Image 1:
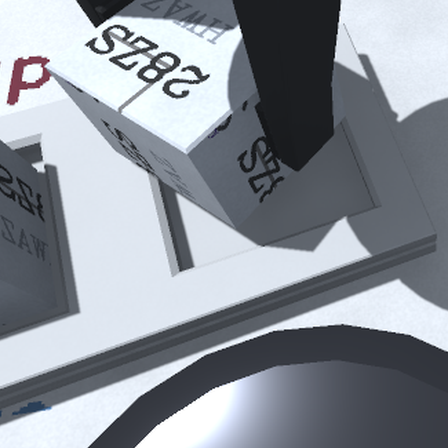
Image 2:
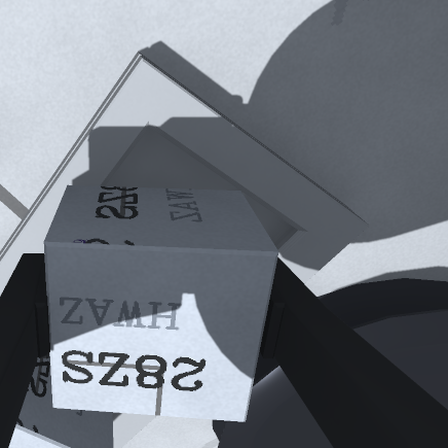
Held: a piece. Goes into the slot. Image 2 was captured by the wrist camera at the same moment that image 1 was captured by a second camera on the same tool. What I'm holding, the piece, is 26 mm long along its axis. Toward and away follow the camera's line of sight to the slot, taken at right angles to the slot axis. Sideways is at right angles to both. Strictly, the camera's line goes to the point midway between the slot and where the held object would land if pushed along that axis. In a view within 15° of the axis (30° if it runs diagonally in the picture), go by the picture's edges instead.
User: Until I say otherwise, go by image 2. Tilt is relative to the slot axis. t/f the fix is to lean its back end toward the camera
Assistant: false
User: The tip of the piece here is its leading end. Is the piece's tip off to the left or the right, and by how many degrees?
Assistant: The right, 4°
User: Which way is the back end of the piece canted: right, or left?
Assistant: It's canted left.
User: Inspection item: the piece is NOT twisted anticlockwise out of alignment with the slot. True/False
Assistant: False
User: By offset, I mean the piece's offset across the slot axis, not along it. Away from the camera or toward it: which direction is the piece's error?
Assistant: Toward the camera.
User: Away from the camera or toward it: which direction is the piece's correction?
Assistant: Away from the camera.
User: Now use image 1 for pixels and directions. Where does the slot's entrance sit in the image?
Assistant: [253, 155]
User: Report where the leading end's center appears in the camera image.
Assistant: [233, 134]
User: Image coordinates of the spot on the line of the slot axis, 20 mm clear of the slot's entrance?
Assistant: [225, 101]
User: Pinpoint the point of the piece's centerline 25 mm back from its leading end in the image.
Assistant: [190, 49]
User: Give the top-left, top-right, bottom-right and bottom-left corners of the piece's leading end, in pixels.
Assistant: [119, 151], [231, 57], [343, 117], [236, 227]
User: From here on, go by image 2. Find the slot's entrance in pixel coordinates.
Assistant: [167, 253]
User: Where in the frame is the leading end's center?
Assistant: [148, 260]
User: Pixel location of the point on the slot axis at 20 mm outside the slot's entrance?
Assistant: [181, 310]
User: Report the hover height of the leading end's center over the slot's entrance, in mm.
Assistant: 4 mm
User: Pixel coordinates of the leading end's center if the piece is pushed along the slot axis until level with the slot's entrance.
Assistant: [146, 251]
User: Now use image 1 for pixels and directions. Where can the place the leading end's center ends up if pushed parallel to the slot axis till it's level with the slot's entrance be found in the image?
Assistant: [238, 143]
